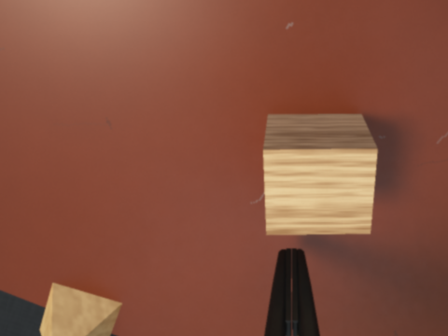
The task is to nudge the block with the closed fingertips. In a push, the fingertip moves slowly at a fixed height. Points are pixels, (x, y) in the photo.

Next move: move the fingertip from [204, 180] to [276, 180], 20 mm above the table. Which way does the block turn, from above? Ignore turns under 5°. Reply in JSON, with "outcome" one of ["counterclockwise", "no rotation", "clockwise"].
{"outcome": "no rotation"}
